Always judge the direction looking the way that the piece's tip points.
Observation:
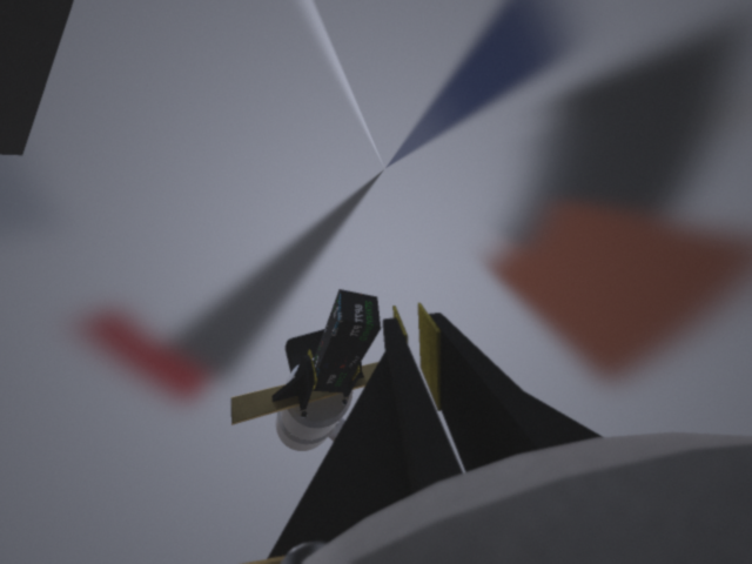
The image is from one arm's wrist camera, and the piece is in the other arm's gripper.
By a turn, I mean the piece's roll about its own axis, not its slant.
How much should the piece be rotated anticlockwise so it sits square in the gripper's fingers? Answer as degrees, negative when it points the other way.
-19
